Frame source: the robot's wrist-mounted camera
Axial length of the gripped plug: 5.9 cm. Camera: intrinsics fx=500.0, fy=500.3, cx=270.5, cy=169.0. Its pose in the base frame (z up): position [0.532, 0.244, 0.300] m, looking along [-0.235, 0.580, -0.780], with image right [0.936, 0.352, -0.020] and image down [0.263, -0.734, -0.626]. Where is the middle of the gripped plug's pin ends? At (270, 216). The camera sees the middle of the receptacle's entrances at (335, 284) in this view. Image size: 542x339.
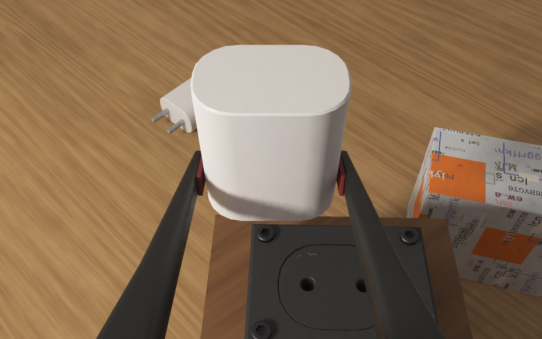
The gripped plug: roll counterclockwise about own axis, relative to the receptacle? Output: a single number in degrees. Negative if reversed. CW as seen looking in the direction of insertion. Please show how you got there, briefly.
Across its leading end, its midline runs from (235, 216) to (306, 216)
Matched to the receptacle, that would run from (235, 215) to (306, 217)
So it's rolled about 2° counterclockwise
Final answer: 2
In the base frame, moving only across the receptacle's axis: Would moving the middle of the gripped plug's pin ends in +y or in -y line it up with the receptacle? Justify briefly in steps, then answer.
Move right ≈ 23.0 mm, along [0.97, 0.26, 0.00]
Move away from the camera ≈ -12.4 mm, along [-0.26, 0.97, 0.00]
y: 23.0 × 0.26 + -12.4 × 0.97 = -6.0 mm
Final answer: -y
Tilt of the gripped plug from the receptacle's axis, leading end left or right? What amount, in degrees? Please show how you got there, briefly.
Leading end at (270, 216)
50 mm back along its center line: (270, 105)
If it were straight, that would be at (267, 106)
The difference has a component of 3.9 px right
At about 3.97 px/mm, that's 3.9 / 3.97 = 1.0 mm
Its upper end leans asin(1.0 / 50) = 1° that way, so its leading end points left
Final answer: left, 1°
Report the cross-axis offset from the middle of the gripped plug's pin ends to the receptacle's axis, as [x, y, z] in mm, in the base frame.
[25.5, -5.9, 0.0]
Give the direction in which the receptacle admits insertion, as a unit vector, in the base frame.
[0.00, 0.00, -1.00]
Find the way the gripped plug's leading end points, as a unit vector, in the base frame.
[-0.02, -0.01, -1.00]
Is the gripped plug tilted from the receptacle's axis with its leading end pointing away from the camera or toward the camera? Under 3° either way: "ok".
ok
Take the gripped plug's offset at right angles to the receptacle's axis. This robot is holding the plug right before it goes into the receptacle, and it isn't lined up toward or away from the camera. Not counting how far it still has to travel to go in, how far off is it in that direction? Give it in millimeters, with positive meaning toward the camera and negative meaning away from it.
-12.4 mm
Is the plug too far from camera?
Yes
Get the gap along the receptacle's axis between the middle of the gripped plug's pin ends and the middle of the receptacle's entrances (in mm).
20.4 mm
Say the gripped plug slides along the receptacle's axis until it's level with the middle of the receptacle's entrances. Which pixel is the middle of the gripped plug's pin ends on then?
(272, 247)
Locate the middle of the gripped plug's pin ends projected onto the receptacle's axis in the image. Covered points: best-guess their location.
(341, 255)
